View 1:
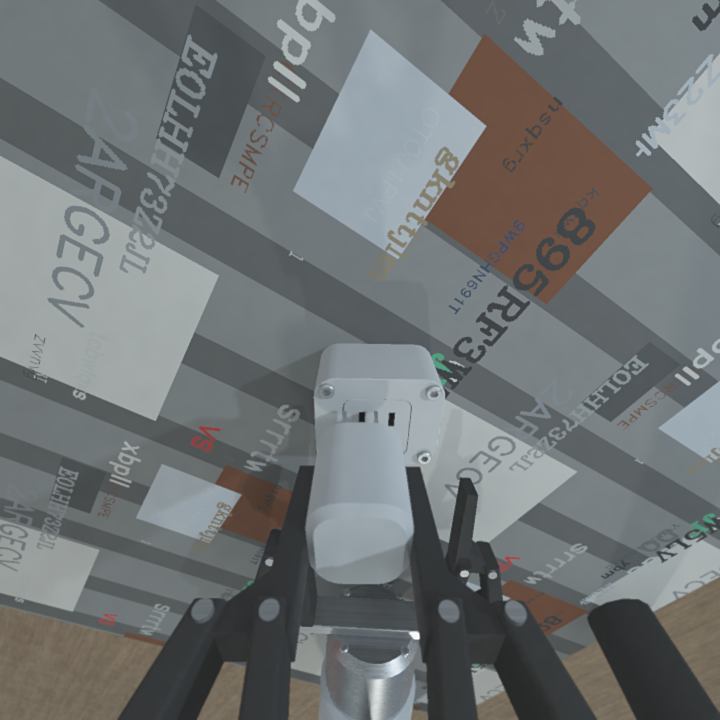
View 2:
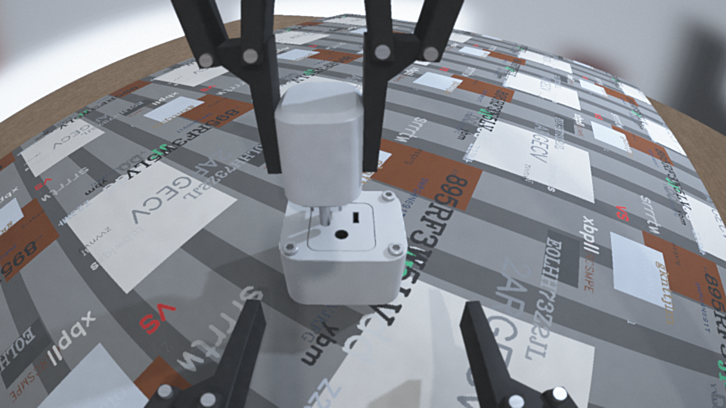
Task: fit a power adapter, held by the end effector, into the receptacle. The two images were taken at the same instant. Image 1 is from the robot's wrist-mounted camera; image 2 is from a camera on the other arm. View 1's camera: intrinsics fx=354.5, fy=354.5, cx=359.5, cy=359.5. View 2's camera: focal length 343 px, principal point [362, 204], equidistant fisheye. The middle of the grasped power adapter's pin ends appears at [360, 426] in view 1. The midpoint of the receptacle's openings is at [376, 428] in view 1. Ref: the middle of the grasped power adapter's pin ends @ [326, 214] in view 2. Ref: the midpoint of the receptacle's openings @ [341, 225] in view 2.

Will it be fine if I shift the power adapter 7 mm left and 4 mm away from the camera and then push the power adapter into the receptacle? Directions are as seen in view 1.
No. That move goes the wrong way. Move the power adapter 7 mm right and 4 mm away from the camera. Then push it straight in.

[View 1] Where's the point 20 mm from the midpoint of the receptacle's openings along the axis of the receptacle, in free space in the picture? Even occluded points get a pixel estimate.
[378, 462]

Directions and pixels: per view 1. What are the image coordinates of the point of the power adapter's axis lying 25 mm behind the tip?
[359, 470]

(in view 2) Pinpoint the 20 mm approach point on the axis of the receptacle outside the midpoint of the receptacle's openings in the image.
[341, 189]

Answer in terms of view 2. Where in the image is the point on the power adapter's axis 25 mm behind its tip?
[323, 168]

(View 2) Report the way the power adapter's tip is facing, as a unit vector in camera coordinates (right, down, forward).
[-0.02, 0.77, 0.64]

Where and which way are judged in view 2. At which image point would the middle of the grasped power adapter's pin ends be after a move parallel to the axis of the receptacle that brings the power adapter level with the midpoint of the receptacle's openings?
[326, 219]

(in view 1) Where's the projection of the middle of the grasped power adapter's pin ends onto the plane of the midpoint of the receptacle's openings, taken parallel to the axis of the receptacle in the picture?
[360, 421]

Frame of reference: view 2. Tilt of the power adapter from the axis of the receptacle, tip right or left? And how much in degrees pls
right, 1°

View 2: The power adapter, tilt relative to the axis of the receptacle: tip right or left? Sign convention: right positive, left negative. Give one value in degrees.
1
